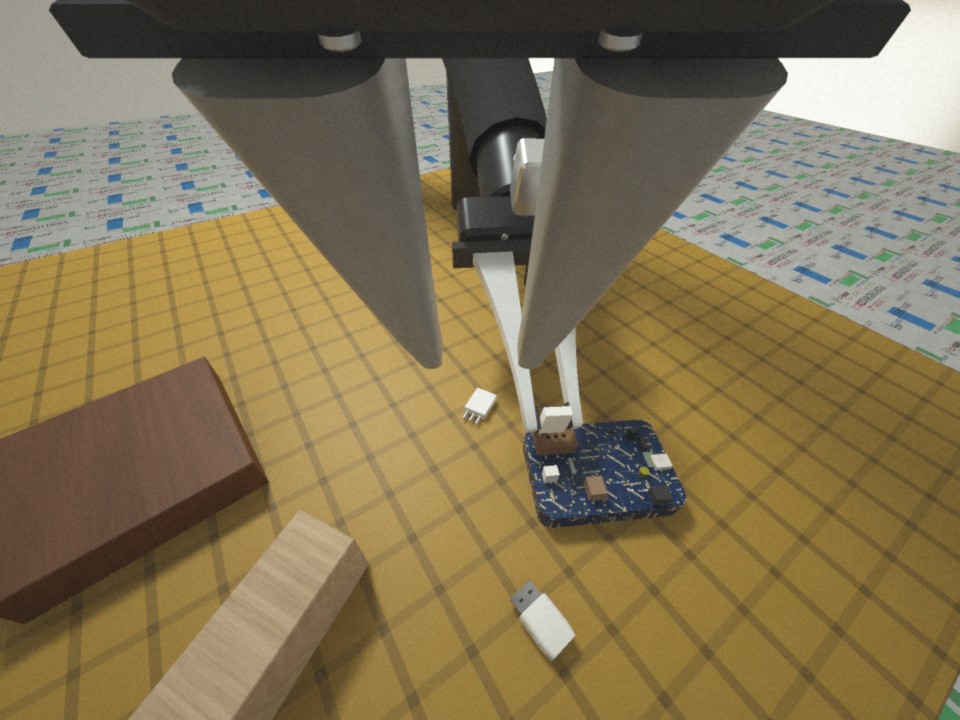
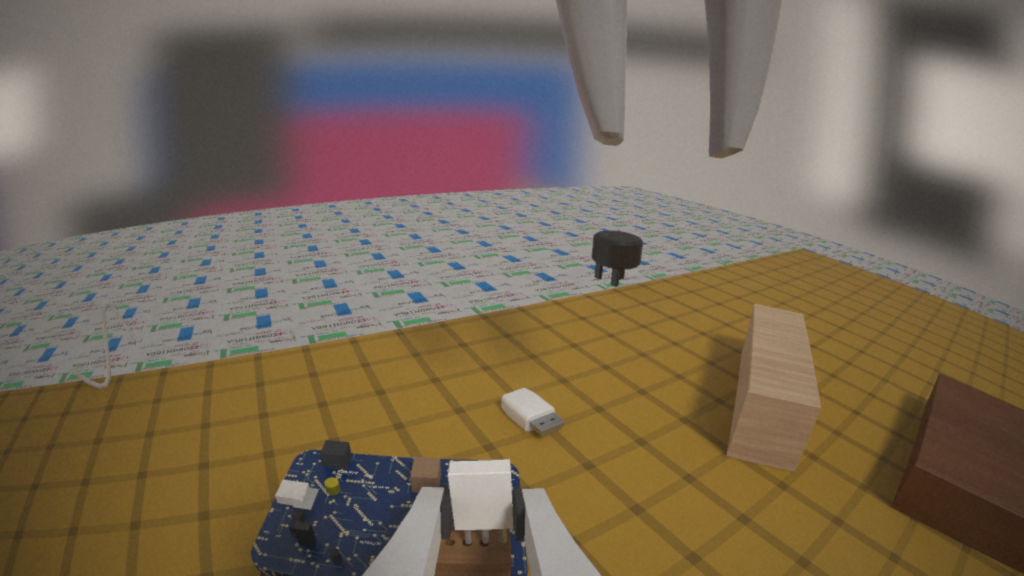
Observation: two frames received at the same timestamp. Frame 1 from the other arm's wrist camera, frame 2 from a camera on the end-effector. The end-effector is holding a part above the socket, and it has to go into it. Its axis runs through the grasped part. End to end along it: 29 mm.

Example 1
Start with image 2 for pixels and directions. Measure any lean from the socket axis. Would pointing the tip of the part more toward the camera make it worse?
Yes
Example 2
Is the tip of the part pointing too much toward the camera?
Yes
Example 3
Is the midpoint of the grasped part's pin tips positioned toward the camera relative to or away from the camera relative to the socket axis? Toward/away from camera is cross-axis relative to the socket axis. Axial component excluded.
toward
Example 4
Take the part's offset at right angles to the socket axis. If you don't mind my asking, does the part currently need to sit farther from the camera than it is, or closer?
farther
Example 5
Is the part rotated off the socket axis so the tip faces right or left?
right
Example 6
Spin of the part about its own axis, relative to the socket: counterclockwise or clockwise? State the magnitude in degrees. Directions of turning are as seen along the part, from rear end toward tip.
0°
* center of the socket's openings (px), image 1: (555, 436)
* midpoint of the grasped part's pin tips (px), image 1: (547, 434)
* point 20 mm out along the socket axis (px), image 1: (561, 417)
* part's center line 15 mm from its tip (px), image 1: (553, 422)
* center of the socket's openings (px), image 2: (466, 542)
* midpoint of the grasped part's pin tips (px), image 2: (485, 541)
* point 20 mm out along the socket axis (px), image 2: (465, 498)
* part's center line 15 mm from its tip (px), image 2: (482, 504)
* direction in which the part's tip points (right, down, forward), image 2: [0.03, 0.97, 0.22]
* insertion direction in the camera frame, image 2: [-0.04, 0.94, 0.33]
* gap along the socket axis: 2 mm
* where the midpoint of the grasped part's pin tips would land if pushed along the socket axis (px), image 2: (485, 544)
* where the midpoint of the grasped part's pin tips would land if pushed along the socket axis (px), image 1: (547, 435)
